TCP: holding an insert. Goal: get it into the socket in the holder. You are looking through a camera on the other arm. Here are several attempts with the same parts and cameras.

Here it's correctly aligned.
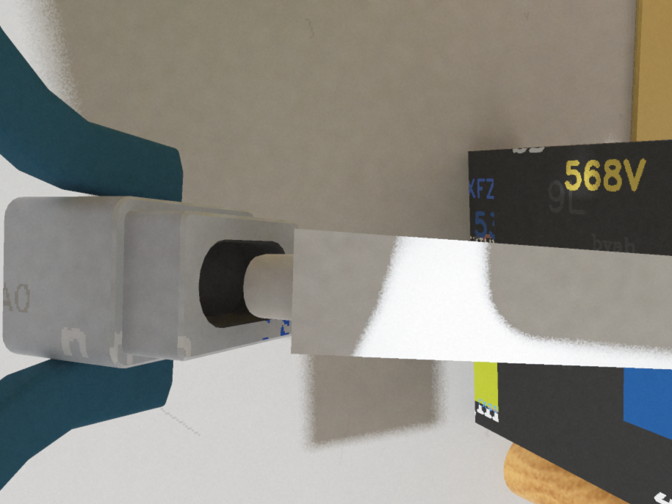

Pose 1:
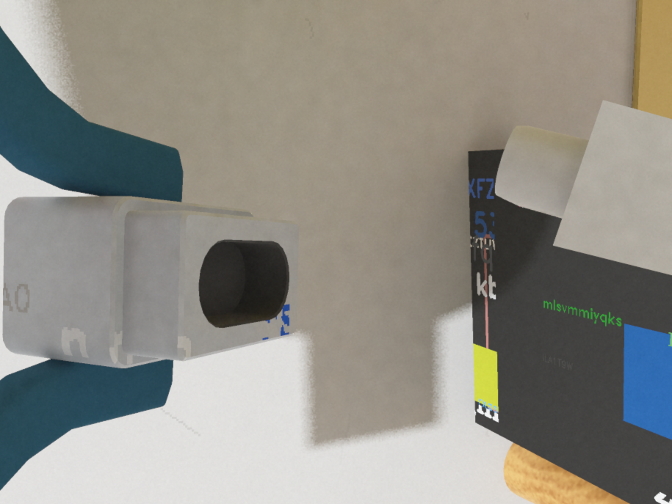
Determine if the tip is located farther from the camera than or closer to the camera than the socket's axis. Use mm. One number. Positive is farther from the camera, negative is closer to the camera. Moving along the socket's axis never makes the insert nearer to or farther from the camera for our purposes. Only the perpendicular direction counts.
1

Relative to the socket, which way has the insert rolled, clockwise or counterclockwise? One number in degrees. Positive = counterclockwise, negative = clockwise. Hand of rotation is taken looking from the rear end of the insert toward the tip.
0

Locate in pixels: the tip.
(515, 167)

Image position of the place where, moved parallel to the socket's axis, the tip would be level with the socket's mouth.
(254, 173)

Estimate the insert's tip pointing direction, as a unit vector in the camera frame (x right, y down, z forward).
[-0.87, -0.31, 0.38]

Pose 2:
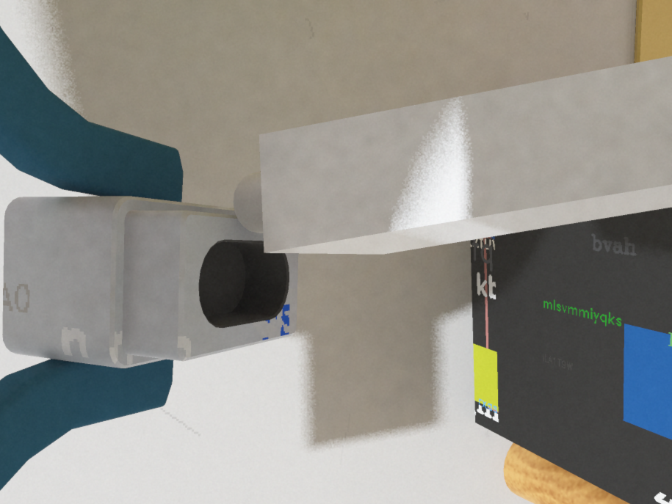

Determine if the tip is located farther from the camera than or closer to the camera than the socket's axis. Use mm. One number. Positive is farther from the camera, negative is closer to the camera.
4

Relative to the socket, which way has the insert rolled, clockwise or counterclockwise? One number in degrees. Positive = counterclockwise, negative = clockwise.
-1

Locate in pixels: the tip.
(286, 206)

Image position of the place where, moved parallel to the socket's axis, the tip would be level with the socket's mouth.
(266, 206)

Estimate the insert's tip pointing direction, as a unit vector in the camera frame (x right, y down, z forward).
[-0.72, 0.06, 0.69]

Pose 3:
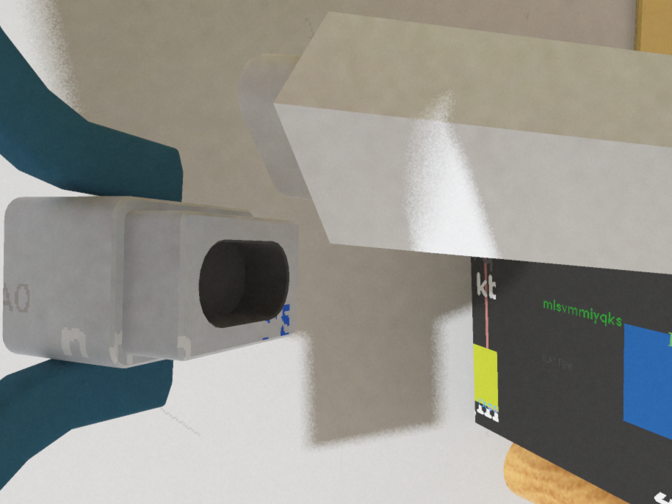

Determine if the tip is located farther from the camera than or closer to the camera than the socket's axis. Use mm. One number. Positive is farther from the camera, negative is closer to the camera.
-6

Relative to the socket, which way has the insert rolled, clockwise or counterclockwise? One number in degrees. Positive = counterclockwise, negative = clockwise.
-36

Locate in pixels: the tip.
(272, 129)

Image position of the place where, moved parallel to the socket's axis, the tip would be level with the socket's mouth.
(217, 132)

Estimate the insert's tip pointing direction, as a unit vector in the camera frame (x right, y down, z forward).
[-0.89, -0.18, 0.42]

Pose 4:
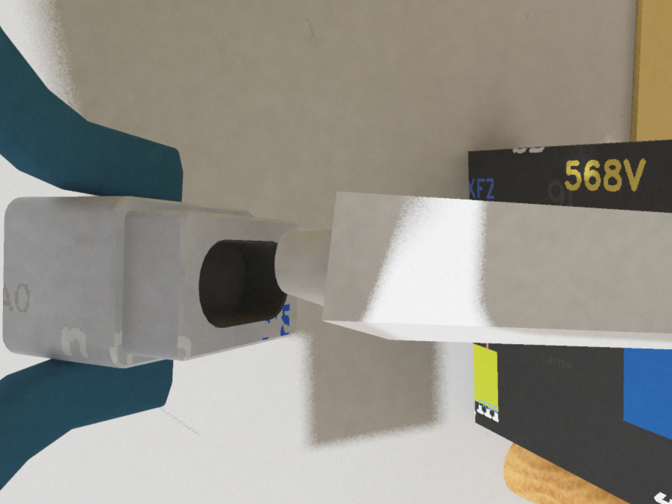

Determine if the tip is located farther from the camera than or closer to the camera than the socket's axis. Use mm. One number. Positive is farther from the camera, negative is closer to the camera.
-2

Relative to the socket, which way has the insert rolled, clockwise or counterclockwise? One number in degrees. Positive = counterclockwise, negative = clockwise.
-12

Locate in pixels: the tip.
(310, 270)

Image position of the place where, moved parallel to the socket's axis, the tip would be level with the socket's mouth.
(242, 267)

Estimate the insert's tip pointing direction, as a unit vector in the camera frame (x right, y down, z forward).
[-0.90, -0.04, 0.43]

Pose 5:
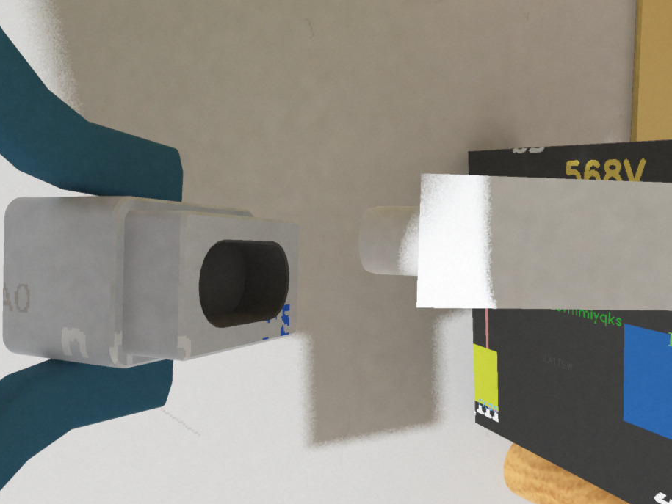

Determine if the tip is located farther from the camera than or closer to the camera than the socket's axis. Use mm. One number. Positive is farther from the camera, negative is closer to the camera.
1

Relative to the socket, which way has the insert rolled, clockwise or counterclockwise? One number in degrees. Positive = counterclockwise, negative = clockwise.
0

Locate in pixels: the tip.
(386, 240)

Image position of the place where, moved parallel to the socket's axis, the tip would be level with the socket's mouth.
(256, 237)

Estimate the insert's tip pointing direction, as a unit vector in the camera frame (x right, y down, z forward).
[-0.90, -0.04, 0.43]

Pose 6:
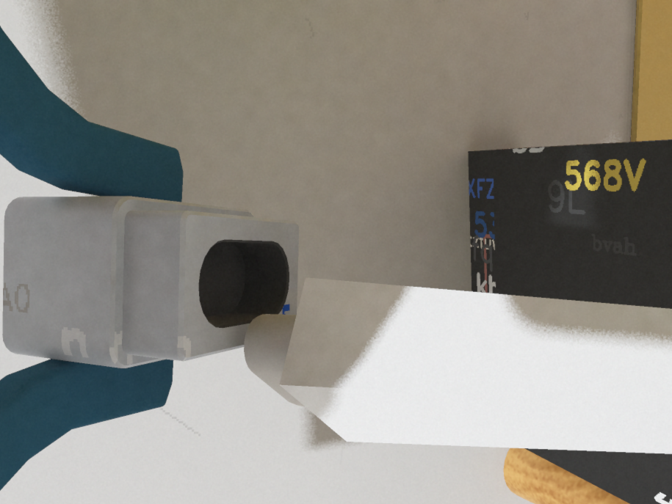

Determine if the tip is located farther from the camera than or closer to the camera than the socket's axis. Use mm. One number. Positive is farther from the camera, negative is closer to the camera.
4

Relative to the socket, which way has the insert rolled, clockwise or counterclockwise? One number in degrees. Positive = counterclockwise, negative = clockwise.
-31

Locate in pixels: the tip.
(277, 361)

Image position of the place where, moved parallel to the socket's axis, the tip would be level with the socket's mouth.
(257, 359)

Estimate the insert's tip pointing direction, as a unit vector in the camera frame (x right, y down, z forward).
[-0.90, 0.01, 0.43]

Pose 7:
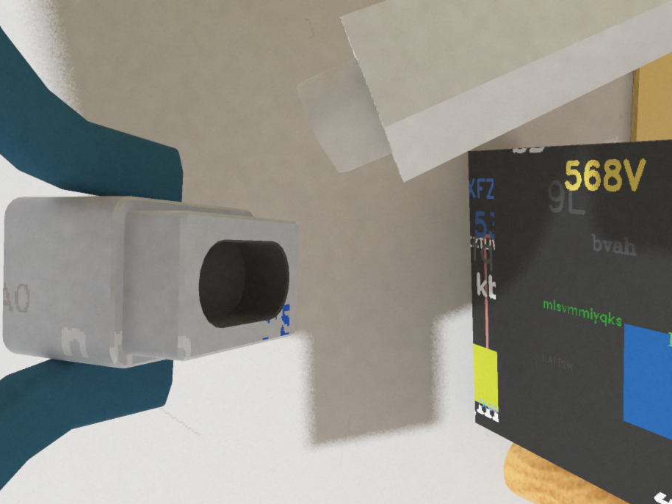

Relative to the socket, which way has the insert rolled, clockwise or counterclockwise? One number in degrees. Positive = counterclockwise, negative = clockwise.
-7

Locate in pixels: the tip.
(319, 132)

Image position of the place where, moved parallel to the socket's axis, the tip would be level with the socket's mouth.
(250, 136)

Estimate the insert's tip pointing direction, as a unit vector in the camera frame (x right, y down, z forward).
[-0.92, 0.36, 0.15]
